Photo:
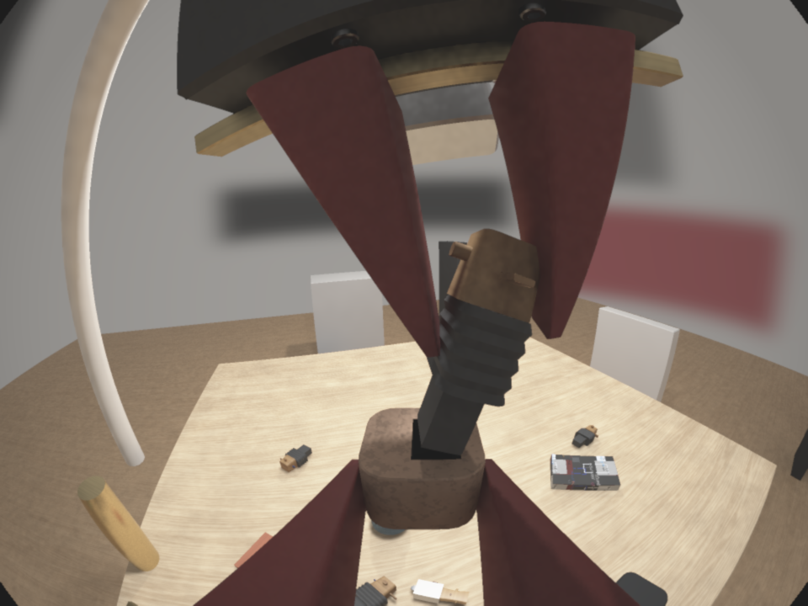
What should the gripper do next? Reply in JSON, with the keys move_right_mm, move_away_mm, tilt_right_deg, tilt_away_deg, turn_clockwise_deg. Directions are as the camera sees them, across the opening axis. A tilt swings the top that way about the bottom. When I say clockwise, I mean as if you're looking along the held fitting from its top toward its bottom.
{"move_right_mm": -0.5, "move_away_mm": 2.5, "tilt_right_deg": -18, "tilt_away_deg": -10, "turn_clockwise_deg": 3}
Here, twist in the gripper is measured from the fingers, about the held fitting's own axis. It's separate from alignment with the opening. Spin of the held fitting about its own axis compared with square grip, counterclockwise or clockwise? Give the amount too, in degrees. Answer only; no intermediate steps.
11° counterclockwise
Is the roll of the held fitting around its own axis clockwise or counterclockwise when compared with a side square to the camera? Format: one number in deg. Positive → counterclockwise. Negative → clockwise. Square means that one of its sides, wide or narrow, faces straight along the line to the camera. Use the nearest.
18
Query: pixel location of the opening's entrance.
[435, 437]
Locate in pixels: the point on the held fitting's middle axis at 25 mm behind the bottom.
[470, 349]
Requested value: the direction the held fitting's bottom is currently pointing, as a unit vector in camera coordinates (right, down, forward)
[-0.30, 0.95, 0.10]
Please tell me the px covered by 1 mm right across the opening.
3.6
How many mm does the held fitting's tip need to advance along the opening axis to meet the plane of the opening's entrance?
2.7 mm
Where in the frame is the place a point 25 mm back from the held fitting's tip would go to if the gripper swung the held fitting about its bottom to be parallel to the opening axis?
[439, 350]
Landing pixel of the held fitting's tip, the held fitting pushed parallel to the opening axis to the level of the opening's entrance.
[436, 443]
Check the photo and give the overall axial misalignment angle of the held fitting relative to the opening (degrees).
20
